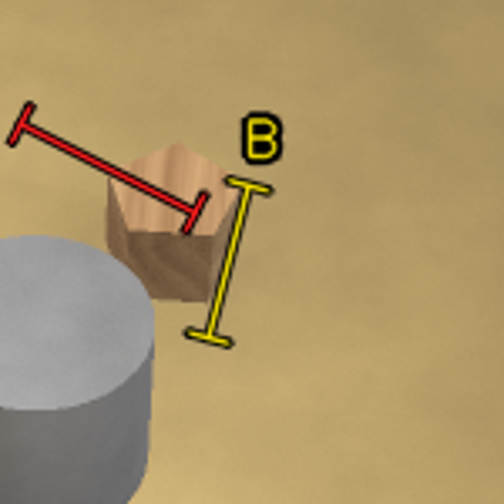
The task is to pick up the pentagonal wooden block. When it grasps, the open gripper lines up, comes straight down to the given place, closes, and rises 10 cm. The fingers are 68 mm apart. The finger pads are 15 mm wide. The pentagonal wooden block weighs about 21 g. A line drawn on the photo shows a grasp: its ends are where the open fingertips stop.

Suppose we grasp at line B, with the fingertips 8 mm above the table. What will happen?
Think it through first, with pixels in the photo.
Open fingertips: (208, 338) and (248, 185)
Way in: clear.
The fingers overlap it by 22 mm from their tips.
Width at the pads: 30 mm
Once gripped, the pads press on it about 20° from head-on.
Weight: about 21 g
Center of mass: (172, 225), 16 mm horizontally from the middle of where it's gripped
The pads can hold that.
Answer: It's held firmly, and lifts cleanly.
